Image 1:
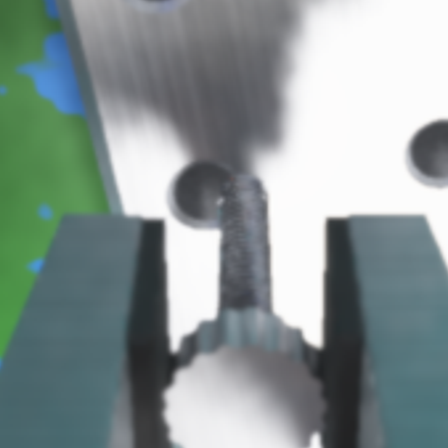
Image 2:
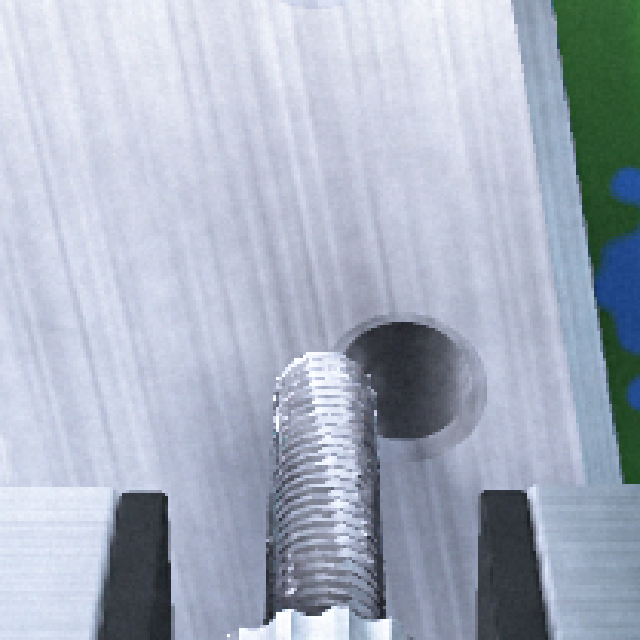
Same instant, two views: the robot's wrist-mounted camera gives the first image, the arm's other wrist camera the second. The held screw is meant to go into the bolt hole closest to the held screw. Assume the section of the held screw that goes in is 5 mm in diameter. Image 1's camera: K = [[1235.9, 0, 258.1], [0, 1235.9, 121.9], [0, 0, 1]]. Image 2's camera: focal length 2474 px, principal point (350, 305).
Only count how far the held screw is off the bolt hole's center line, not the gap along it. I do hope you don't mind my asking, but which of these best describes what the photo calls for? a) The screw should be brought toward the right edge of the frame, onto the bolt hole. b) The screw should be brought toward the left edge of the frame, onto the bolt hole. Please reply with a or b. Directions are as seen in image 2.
a
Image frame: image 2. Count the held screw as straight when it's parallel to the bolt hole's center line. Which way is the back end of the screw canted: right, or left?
It's canted right.
